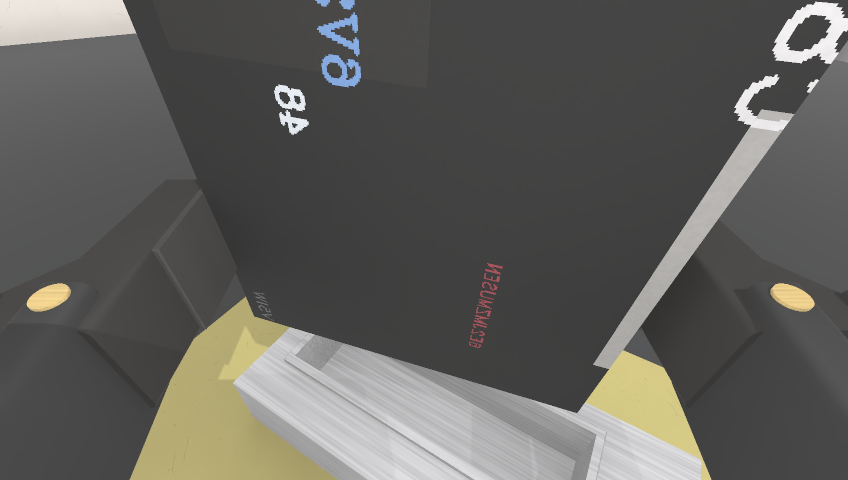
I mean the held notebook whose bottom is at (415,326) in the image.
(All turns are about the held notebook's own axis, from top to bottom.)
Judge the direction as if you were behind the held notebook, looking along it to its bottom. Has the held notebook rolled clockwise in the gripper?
Yes
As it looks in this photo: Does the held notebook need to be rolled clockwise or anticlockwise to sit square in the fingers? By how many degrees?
Anticlockwise, 16.9°
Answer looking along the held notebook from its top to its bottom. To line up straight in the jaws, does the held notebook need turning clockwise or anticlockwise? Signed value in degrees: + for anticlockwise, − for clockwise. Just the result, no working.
+16.9
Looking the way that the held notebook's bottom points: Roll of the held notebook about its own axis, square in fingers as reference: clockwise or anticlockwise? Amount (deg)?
Clockwise, 16.9°
